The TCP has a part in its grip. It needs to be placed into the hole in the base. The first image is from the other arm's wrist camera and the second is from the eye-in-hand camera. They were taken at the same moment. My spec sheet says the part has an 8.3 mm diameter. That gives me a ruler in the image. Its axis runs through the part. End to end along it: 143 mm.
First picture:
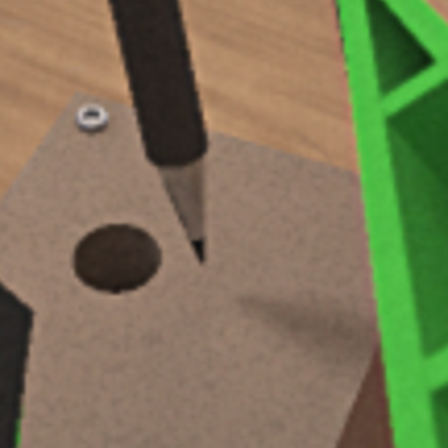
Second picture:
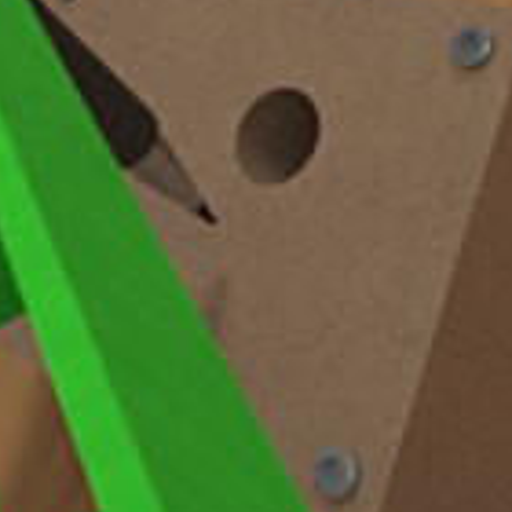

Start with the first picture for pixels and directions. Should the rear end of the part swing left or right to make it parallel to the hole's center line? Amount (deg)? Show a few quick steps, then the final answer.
Leading end at (202, 261)
30 mm back along its center line: (161, 80)
If it were straight, that would be at (199, 104)
The difference has a component of 35.3 px left
At about 8.15 px/mm, that's 35.3 / 8.15 = 4.3 mm
Its rear end leans asin(4.3 / 30) = 8° that way, so its leading end points right
So: 8° right

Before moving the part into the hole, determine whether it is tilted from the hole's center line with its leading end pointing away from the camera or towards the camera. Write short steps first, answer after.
If it were straight, the part would be seen about 39° from end-on
It's seen about 50° from end-on
Its rear end leans 50 - 39 = 11° away from the camera, so its leading end points towards the camera
So: Towards

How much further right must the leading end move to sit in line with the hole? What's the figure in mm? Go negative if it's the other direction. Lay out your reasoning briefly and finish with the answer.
Leading end at (202, 261), hole at (116, 257)
Gap along the axis ≈ 5.2 mm
Pushed straight in, it lands at (202, 285)
Its miss has a component of 84.2 px right
Scale that way ≈ 7.1 px/mm
Offset = 84.2 / 7.1 = 11.9 mm
So: -11.9

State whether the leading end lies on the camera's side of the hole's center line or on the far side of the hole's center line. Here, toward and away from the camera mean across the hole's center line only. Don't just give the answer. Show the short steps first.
The first picture: leading end at (202, 261), hole at (116, 257)
The second picture: leading end at (213, 222), hole at (276, 135)
Let g be the gap along the axis, d the offset away from the first picture's camera, and s the offset to the right in the first picture
s ≈ 11.9 mm
In the first picture it looks -1.5 mm out along the axis: 0.64 g + 0.77 d - 0.04 s = -1.5
In the second picture it looks 1.6 mm out along the axis: 0.7 g - 0.57 d - 0.44 s = 1.6
Solving: g = 5.2 mm, d = -5.6 mm
So: Camera's side
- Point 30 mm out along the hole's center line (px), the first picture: (103, 106)
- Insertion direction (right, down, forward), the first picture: [0.03, 0.69, 0.73]
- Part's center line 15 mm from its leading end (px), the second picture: (147, 157)
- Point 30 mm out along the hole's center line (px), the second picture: (107, 42)
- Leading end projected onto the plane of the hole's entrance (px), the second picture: (242, 236)

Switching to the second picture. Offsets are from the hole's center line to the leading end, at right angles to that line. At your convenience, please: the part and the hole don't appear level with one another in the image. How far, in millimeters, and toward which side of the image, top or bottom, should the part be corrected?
Toward the top, 13.0 mm

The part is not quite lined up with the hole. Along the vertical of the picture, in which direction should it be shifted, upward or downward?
Upward
